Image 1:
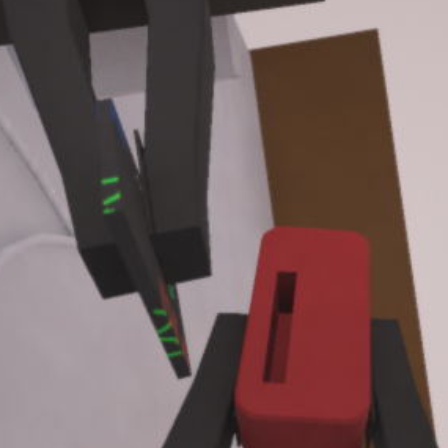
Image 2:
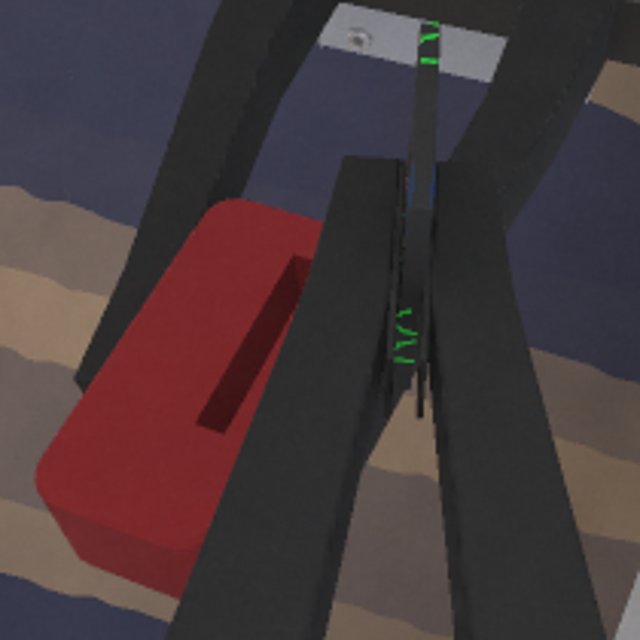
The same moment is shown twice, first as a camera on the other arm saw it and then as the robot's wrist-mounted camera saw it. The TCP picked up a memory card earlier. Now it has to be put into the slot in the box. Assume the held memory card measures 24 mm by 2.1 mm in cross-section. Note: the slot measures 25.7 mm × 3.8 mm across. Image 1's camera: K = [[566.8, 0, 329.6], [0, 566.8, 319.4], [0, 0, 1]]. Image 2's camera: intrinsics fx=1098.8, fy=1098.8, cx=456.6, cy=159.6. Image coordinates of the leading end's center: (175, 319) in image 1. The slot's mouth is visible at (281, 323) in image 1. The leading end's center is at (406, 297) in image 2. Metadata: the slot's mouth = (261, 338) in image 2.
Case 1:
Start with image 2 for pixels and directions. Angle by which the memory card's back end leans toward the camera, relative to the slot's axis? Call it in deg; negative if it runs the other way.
+2

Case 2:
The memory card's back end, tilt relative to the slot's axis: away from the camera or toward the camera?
Toward

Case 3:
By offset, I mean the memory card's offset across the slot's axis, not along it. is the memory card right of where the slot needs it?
yes

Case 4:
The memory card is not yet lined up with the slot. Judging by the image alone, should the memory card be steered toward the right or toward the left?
Toward the left

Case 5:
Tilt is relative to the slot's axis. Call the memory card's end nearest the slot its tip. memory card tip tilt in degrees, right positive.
-5

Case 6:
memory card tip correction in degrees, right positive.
5

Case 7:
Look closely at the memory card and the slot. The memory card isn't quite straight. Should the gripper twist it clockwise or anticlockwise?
clockwise

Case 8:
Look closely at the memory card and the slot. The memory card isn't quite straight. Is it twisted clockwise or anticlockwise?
anticlockwise
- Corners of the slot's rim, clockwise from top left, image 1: (277, 271), (297, 272), (285, 383), (262, 382)
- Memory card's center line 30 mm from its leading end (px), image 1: (113, 163)
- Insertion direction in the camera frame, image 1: [-0.05, 0.63, 0.77]
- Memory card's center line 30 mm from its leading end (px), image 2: (424, 121)
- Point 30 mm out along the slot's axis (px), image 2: (223, 172)
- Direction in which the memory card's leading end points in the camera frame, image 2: [-0.09, 0.65, 0.75]
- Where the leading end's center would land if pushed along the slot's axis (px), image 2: (408, 334)
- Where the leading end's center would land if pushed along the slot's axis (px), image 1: (182, 347)

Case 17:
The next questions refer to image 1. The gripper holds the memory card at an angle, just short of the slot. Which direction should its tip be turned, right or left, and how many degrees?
Left, 5 degrees

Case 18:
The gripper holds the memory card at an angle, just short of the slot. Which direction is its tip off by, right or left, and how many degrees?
Right, 5 degrees
